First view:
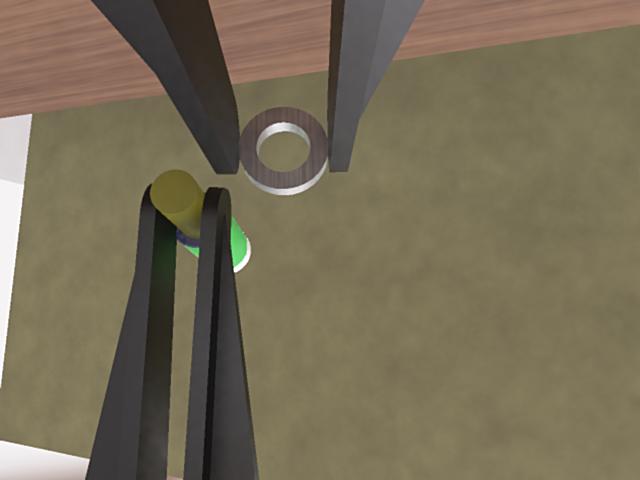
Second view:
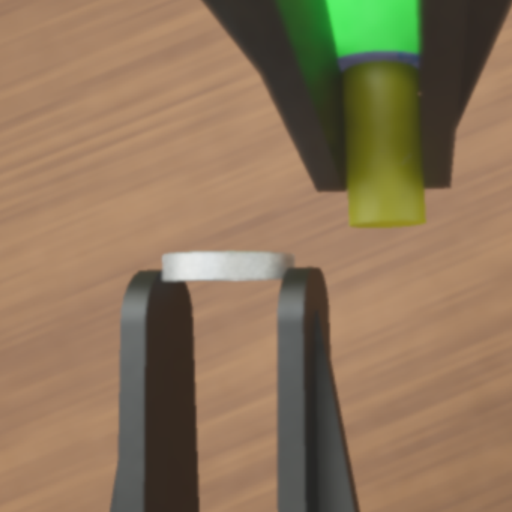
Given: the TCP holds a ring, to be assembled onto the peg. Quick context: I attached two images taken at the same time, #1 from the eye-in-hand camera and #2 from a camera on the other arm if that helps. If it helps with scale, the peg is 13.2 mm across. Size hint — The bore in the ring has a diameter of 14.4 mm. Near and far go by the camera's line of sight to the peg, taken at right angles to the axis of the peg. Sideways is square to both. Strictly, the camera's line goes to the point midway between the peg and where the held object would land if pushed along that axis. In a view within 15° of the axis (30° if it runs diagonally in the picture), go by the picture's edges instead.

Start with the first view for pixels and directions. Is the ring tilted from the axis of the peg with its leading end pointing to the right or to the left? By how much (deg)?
left, 2°
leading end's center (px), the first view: (284, 154)
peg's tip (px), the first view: (173, 191)
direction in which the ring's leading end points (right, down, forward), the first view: [-0.01, 0.26, 0.97]
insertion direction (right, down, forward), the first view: [0.02, 0.26, 0.97]
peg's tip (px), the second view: (387, 224)
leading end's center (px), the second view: (230, 254)
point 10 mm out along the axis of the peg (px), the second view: (390, 282)
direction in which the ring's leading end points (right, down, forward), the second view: [-0.02, -1.00, 0.00]
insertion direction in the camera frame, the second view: [-0.05, -1.00, 0.00]
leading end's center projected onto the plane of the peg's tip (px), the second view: (229, 238)
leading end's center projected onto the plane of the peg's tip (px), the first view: (285, 159)
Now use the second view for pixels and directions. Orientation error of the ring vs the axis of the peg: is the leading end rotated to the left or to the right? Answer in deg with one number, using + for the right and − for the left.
2
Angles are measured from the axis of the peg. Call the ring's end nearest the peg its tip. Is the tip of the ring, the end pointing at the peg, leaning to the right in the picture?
Yes
